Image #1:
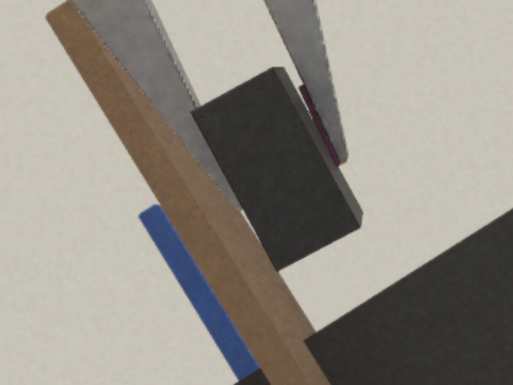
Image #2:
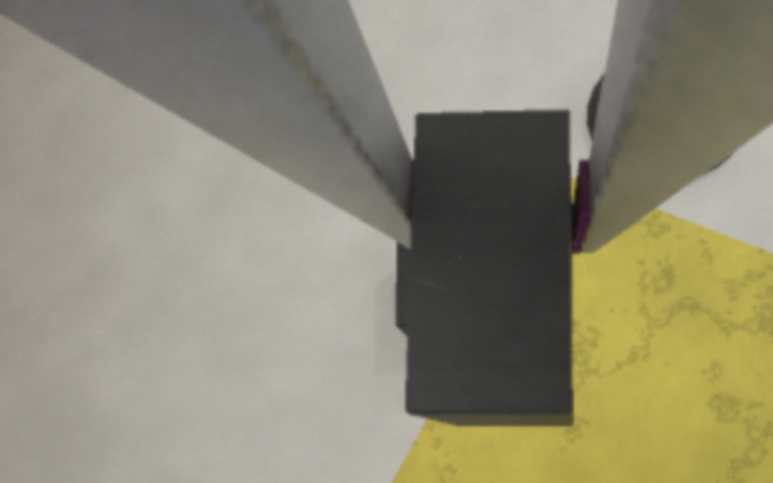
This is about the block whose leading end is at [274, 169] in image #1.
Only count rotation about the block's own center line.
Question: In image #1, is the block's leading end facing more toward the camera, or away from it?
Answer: Toward
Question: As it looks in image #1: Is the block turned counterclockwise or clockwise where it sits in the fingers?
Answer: Counterclockwise
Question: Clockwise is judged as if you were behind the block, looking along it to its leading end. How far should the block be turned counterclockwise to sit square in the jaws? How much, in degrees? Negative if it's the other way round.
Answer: 3
